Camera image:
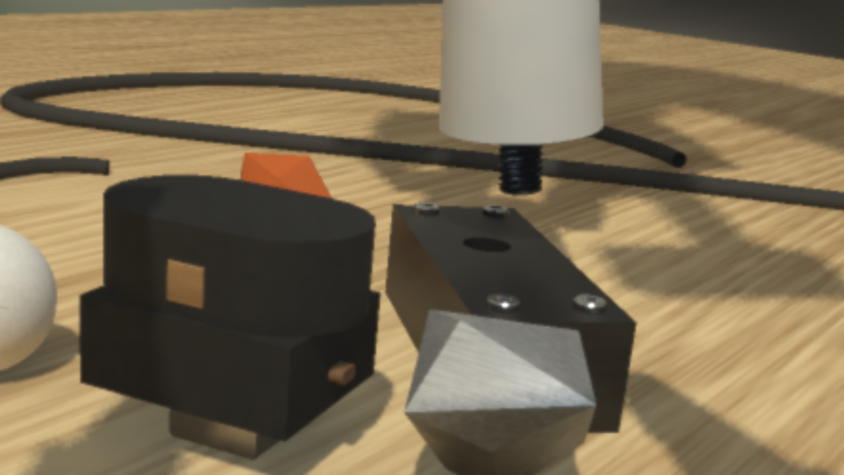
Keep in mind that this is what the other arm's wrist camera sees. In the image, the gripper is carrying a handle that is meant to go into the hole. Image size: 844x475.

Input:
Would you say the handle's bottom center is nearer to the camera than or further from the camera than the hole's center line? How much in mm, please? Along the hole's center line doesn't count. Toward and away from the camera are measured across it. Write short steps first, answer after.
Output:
Bottom at (520, 189), hole at (486, 244)
Gap along the axis ≈ 8.8 mm
Pushed straight in, it lands at (514, 236)
Its miss has a component of 11.1 px further from the camera
Scale that way ≈ 1.53 px/mm
Offset = 11.1 / 1.53 = 7.3 mm
Answer: 7.3 mm further

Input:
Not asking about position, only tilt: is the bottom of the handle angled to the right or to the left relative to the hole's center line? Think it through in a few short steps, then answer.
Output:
Bottom at (520, 189)
20 mm back along its center line: (520, 78)
If it were straight, that would be at (534, 77)
The difference has a component of 13.9 px to the left
At about 5.79 px/mm, that's 13.9 / 5.79 = 2.4 mm
Its back end leans asin(2.4 / 20) = 7° that way, so its bottom points to the right
Answer: Right
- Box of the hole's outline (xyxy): [462, 237, 511, 252]
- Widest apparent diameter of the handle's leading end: 43 px
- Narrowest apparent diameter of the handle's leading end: 12 px
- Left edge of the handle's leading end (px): (499, 189)
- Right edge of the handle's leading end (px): (542, 189)
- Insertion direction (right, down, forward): [-0.09, 0.94, 0.32]
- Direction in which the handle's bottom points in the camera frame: [0.03, 0.93, 0.35]
